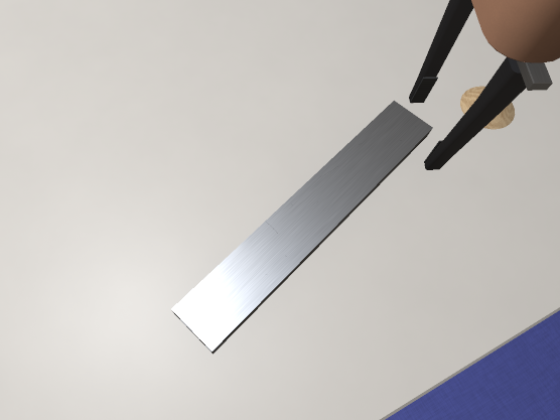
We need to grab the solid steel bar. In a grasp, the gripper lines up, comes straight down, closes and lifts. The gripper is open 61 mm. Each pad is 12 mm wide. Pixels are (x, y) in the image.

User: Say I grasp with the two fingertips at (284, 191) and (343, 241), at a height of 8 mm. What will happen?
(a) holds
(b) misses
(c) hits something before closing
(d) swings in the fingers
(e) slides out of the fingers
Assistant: a
